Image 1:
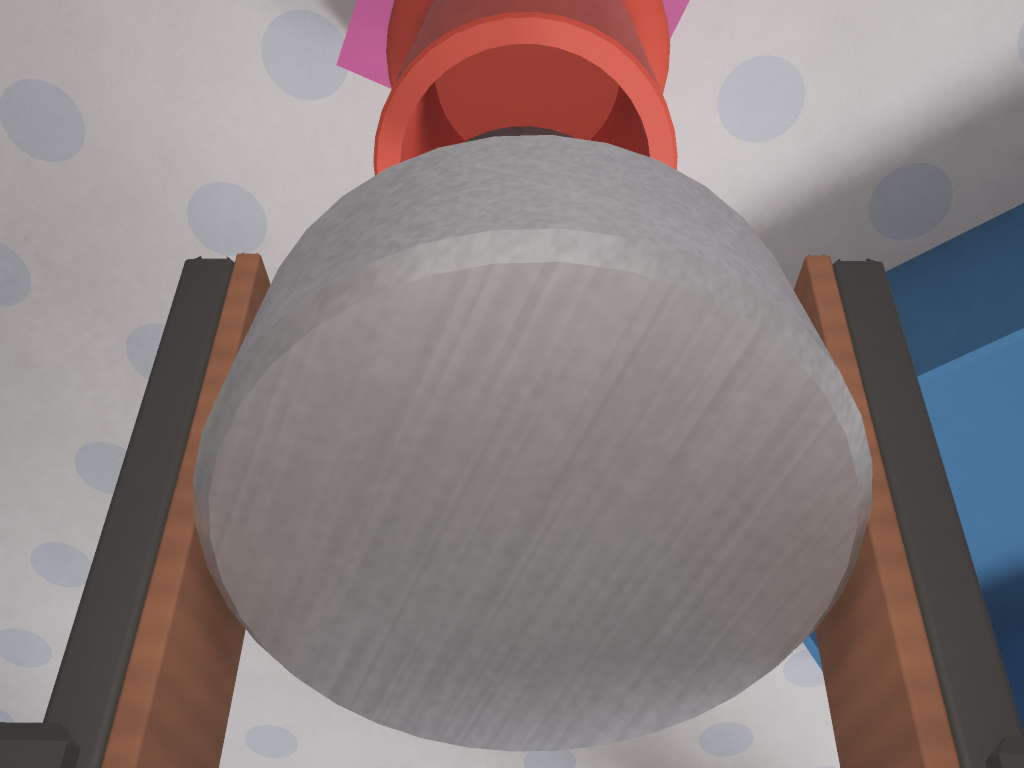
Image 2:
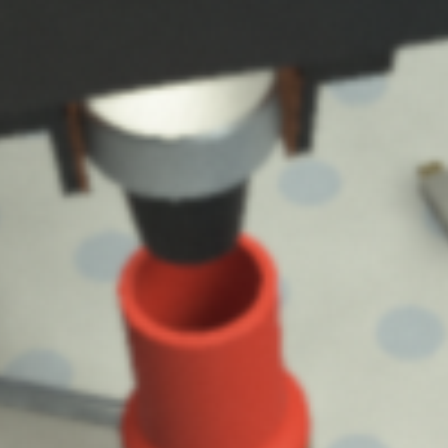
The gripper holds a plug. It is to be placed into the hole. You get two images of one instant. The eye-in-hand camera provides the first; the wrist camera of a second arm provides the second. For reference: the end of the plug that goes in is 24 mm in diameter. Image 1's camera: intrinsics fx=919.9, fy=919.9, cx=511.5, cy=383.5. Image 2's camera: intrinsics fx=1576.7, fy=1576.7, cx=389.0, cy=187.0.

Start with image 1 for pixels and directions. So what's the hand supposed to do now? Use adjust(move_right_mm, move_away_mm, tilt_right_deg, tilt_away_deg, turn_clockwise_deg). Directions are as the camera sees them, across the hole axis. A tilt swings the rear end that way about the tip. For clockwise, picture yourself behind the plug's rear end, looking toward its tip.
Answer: adjust(0.1, 0.0, -1, 0, 0)
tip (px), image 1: (522, 237)
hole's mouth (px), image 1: (524, 173)
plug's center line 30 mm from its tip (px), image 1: (529, 452)
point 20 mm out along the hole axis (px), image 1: (522, 261)
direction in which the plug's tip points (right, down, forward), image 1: [0.00, -0.54, 0.84]
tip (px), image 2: (190, 227)
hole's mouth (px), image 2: (197, 282)
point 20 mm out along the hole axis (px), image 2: (188, 209)
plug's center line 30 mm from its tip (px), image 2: (179, 104)
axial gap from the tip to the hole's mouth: 15.3 mm
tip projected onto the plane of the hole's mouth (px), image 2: (197, 282)
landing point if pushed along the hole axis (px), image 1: (524, 173)
